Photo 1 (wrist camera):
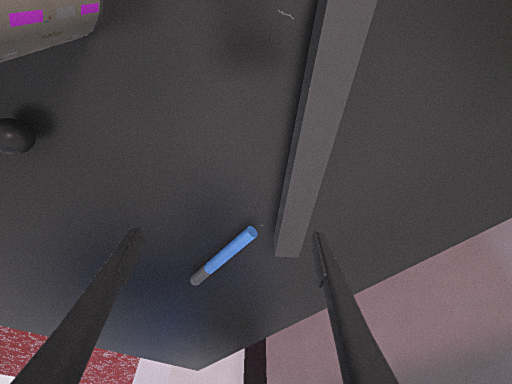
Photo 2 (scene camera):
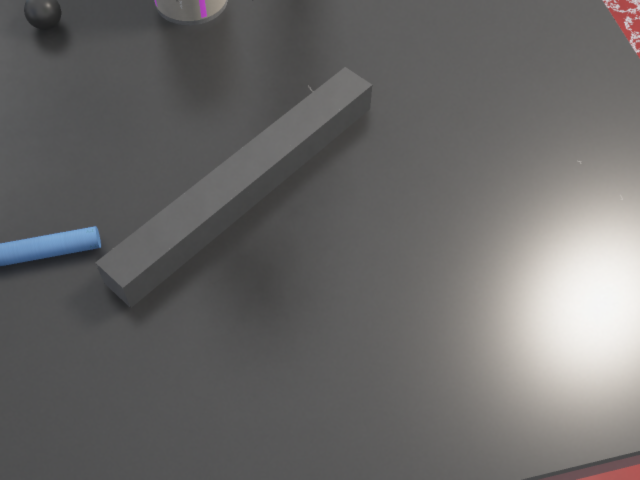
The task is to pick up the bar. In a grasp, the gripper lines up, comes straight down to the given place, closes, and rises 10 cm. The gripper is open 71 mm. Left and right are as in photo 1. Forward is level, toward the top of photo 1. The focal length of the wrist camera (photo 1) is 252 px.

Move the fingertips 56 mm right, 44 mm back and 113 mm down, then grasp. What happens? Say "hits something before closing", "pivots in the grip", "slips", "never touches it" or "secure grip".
never touches it
